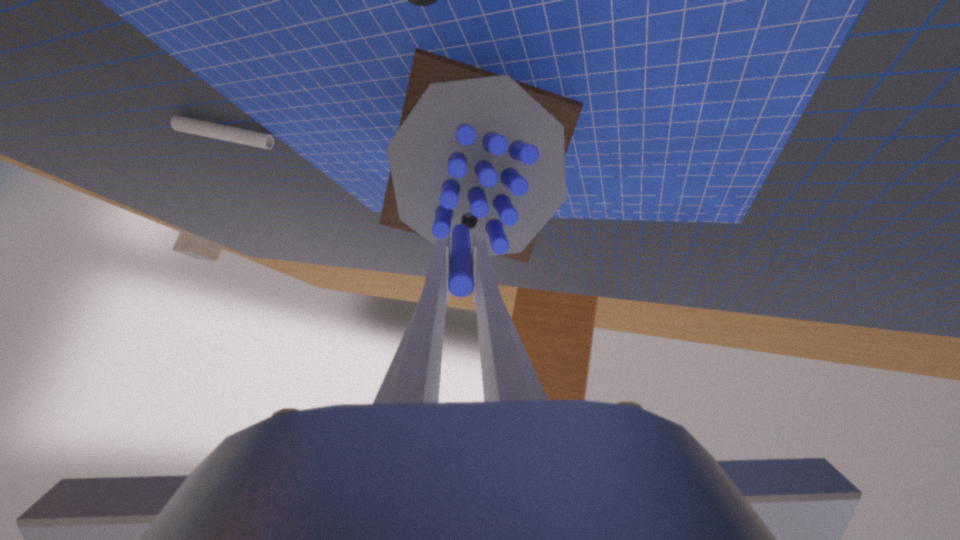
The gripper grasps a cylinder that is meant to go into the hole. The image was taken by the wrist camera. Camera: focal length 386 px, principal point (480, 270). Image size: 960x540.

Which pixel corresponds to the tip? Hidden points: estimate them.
(460, 232)
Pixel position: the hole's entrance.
(469, 220)
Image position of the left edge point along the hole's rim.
(461, 220)
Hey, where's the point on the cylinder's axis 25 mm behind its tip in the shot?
(461, 248)
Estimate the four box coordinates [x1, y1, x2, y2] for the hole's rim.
[461, 212, 477, 228]
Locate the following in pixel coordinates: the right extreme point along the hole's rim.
(477, 220)
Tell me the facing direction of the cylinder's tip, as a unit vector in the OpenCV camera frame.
[-0.05, -0.35, 0.94]
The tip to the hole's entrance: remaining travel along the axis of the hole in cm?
Hard to tell when looking along the axis: about 1.60 to 3.80 cm. A side view would help.
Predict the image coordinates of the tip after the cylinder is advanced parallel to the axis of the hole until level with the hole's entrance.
(460, 218)
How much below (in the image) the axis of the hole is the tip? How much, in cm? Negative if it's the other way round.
-0.14
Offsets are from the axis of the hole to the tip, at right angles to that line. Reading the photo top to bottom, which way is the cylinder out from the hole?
Toward the top
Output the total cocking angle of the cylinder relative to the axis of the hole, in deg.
0
